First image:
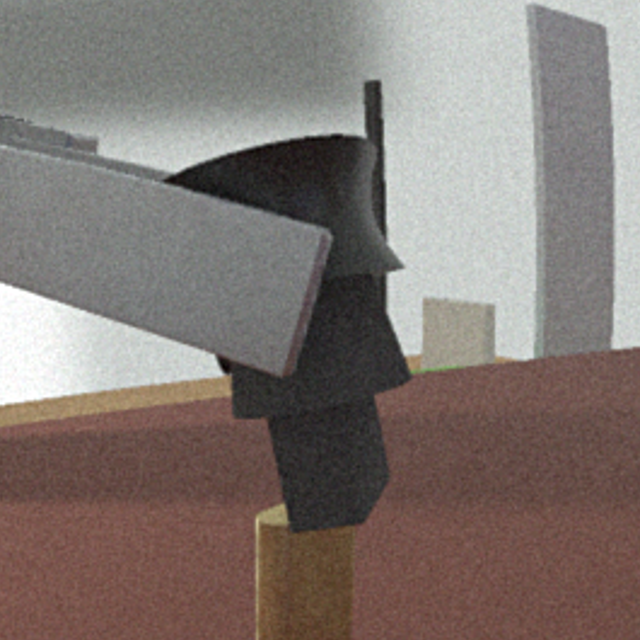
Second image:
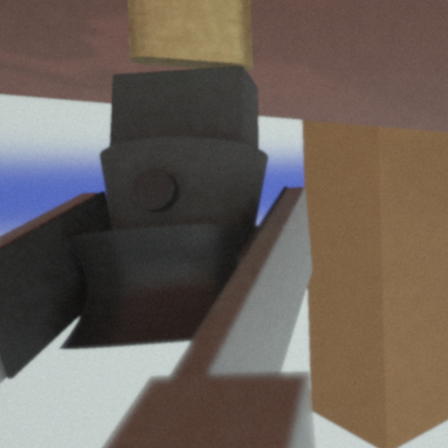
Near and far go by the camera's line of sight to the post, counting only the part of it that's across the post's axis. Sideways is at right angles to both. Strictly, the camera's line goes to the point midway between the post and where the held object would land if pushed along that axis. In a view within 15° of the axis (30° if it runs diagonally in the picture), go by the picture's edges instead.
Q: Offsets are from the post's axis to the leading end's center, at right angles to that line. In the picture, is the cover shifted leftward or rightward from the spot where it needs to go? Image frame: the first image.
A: It's shifted rightward.
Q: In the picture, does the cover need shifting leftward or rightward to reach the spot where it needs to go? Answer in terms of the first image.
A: It needs shifting leftward.
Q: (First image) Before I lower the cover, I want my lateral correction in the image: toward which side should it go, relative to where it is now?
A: The left.
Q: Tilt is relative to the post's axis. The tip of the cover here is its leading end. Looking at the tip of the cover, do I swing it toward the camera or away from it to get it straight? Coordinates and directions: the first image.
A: Away
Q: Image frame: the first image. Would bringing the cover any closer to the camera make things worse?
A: Yes
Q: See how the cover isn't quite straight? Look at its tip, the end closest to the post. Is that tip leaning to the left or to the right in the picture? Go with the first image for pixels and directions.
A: Right
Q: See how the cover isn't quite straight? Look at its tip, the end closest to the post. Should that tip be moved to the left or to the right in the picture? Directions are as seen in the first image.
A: Left
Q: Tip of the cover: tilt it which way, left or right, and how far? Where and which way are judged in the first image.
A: 11.9° to the left
